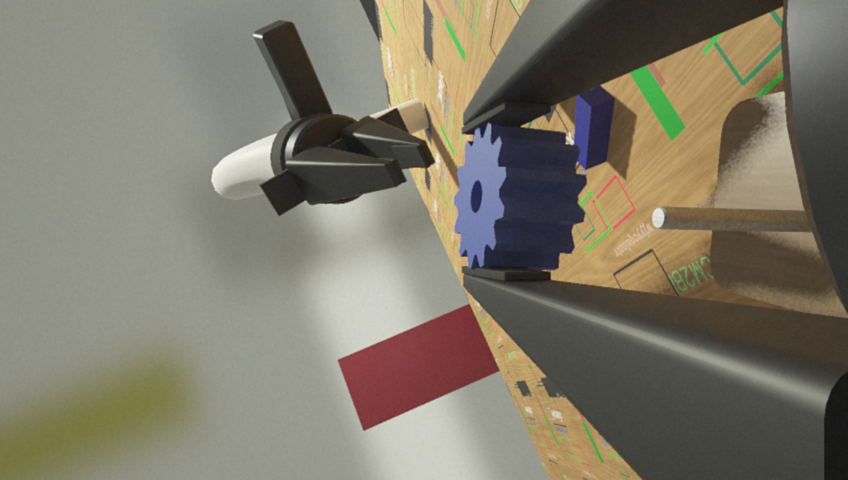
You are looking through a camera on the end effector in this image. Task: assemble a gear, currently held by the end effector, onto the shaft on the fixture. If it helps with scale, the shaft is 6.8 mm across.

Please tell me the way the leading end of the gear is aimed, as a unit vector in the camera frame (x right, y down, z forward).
[0.97, 0.05, 0.25]
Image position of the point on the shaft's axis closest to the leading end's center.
x=544, y=215
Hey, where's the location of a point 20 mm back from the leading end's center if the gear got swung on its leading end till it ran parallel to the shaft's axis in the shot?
x=478, y=200
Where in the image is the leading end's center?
x=548, y=202
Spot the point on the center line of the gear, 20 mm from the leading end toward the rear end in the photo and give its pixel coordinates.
x=480, y=197
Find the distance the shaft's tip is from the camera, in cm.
16.8 cm
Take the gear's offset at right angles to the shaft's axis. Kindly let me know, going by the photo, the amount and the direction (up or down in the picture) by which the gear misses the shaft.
Up, 3.7 mm
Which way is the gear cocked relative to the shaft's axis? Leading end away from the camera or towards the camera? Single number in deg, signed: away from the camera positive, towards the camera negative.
5
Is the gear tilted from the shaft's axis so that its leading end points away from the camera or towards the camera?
away
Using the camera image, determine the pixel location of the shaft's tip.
x=658, y=217
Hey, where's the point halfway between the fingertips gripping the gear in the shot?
x=480, y=200
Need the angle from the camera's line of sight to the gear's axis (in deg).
62 degrees
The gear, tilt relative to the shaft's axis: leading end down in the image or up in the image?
down
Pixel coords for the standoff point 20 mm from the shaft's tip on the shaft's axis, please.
x=594, y=216
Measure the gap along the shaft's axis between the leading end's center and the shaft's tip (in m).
0.0353 m
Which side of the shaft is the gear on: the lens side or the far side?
the lens side
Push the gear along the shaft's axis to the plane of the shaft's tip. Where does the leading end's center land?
x=663, y=205
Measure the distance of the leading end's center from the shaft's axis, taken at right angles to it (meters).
0.0044 m
